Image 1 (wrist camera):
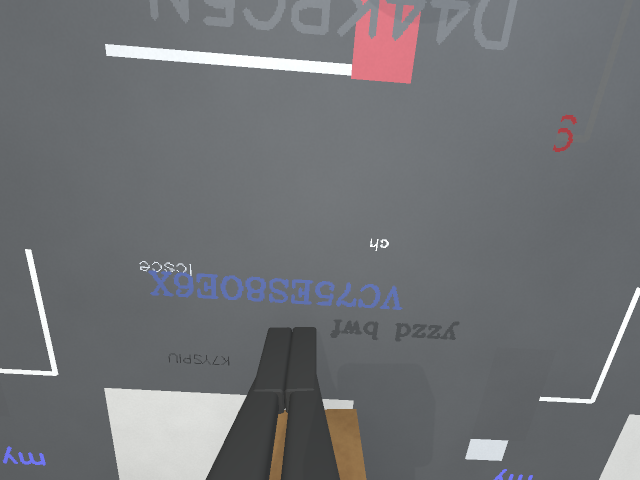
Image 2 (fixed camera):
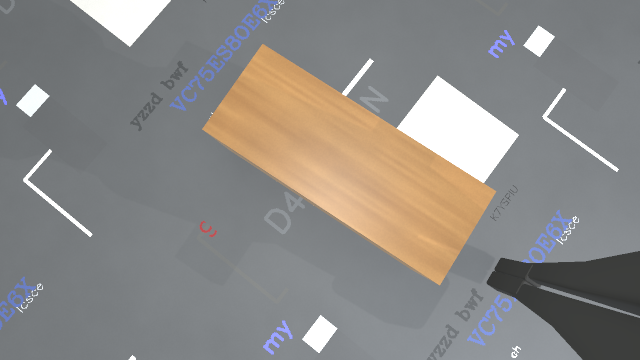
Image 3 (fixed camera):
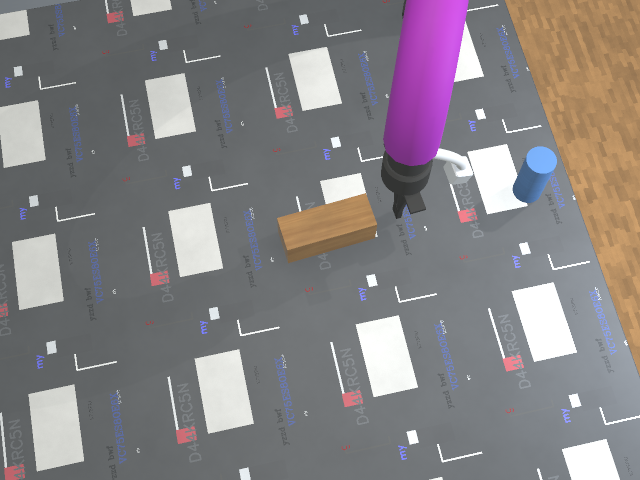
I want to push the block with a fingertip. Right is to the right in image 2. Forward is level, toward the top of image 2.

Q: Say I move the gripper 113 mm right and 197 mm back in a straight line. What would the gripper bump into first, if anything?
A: Nothing
